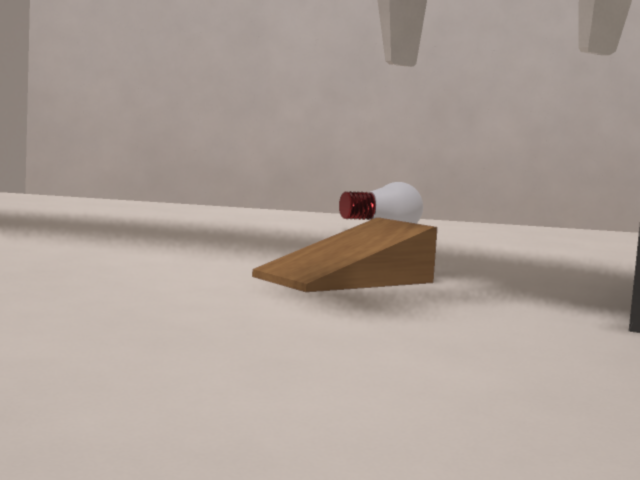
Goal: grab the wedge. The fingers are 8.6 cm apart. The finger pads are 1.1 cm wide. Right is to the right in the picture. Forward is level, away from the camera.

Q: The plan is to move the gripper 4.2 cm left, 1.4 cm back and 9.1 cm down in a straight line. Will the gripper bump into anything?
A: Yes.
